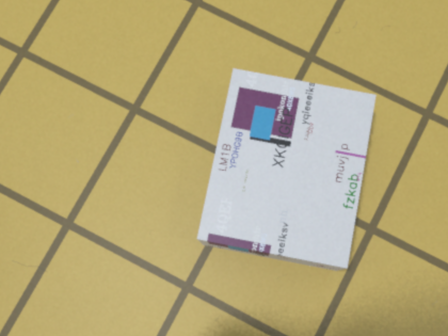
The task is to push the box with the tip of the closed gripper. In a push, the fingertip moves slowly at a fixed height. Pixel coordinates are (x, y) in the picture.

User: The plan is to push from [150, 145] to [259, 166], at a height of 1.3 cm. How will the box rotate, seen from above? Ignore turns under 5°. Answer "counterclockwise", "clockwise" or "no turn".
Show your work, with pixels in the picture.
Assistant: In the picture, it goes mostly right.
The center of mass is at [286, 172].
The push's line passes through the center of mass.
Pushing right, through the center of mass, slides it with almost no turn.
Answer: no turn
